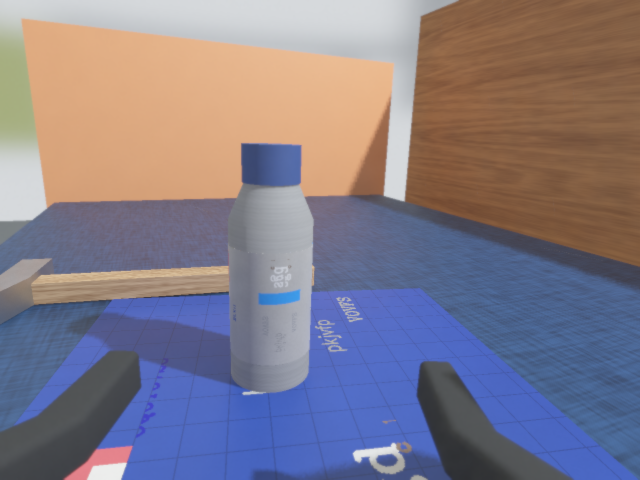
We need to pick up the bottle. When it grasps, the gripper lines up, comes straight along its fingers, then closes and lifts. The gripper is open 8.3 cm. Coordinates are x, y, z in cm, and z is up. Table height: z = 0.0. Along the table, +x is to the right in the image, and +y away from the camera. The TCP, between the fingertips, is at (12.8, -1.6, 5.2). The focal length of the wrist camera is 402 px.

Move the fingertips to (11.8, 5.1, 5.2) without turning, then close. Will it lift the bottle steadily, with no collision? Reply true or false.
false

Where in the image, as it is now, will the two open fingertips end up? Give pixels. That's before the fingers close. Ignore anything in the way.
(180, 288) and (360, 295)

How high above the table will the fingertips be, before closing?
5.2 cm
